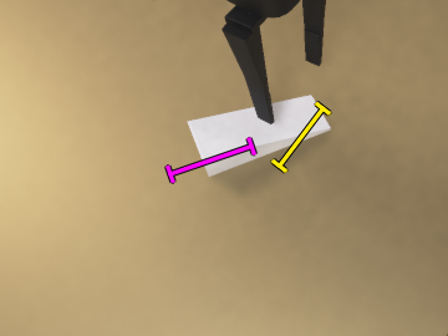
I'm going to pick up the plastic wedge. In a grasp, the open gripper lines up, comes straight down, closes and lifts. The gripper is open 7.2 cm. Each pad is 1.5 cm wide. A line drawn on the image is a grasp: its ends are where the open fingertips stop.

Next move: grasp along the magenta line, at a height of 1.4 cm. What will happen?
A finger hits the plastic wedge on the way in.
